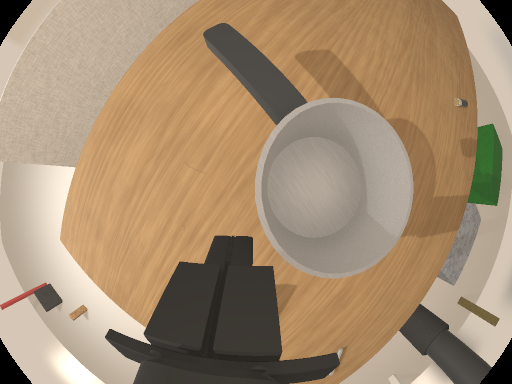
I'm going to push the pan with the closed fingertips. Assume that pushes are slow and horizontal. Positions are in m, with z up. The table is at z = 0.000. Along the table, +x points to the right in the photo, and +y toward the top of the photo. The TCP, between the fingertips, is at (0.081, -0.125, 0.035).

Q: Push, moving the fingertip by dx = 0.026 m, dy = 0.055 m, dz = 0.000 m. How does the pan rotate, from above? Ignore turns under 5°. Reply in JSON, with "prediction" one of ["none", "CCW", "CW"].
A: {"prediction": "CW"}

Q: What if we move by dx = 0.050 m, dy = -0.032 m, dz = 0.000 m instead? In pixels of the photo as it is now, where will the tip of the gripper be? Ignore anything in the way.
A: (298, 284)
